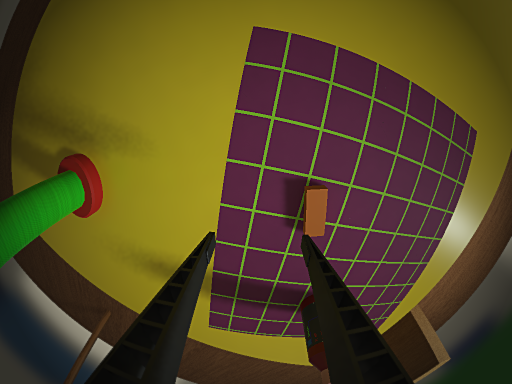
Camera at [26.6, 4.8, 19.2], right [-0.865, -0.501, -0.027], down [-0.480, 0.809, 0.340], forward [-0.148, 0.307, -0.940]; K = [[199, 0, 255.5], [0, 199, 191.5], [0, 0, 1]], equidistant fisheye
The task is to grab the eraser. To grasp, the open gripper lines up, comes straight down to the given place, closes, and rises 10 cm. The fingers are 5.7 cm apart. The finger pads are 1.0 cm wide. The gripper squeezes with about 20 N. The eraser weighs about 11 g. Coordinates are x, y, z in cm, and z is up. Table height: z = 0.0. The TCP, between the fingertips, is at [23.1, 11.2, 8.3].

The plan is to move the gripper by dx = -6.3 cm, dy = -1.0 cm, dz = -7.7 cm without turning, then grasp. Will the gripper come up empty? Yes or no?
No

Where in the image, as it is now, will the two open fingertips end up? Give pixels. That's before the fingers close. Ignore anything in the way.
[288, 217] and [338, 217]

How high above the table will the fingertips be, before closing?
0.6 cm

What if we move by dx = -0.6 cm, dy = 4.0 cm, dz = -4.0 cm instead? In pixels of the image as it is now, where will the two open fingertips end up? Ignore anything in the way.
[212, 247] and [273, 250]

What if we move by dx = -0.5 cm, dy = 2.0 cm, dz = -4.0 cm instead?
[220, 232] and [285, 234]

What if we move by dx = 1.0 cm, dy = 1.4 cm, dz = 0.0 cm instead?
[195, 245] and [277, 249]

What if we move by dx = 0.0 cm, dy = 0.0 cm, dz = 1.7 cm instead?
[209, 253] and [306, 256]
